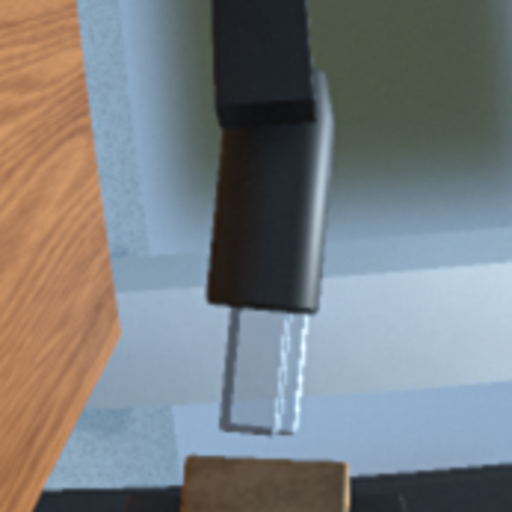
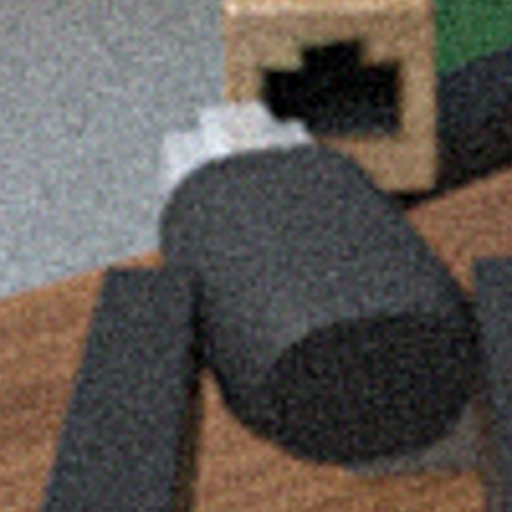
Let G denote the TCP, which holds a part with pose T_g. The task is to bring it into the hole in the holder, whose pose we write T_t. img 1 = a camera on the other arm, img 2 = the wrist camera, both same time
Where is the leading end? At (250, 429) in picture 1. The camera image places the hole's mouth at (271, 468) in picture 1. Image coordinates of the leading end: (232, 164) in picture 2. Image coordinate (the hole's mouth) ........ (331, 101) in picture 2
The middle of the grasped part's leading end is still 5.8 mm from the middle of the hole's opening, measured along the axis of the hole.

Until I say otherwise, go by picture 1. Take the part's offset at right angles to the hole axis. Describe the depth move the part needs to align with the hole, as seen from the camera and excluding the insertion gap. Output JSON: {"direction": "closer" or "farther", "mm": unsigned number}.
{"direction": "closer", "mm": 8.8}

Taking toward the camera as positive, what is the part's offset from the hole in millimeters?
-8.8 mm

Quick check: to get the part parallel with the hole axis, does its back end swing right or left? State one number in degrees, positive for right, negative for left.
-2

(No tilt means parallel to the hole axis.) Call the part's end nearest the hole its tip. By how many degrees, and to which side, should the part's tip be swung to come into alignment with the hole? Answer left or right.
2 degrees, right

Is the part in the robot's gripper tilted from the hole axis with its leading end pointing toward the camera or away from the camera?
Away

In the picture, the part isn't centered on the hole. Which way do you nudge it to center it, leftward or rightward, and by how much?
Rightward, 2.7 mm

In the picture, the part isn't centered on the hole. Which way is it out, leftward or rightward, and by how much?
Leftward, 2.7 mm
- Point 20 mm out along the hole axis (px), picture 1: (280, 302)
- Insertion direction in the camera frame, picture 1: [-0.05, 0.92, -0.39]
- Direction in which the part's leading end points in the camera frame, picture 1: [-0.09, 0.98, -0.15]
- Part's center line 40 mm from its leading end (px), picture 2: (352, 360)
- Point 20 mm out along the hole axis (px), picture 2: (332, 195)
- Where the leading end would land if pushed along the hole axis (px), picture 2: (235, 138)
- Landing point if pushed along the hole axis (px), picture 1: (248, 475)

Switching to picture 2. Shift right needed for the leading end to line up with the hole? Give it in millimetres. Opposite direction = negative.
8.2

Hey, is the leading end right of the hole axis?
No

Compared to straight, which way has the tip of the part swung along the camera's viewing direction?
Away from the camera

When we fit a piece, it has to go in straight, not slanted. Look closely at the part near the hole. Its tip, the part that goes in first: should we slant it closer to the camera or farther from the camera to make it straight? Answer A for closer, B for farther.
A

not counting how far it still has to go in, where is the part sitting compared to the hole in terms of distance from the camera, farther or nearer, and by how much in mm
farther, 4.0 mm

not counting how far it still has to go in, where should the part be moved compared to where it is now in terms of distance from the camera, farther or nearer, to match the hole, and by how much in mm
nearer, 4.0 mm
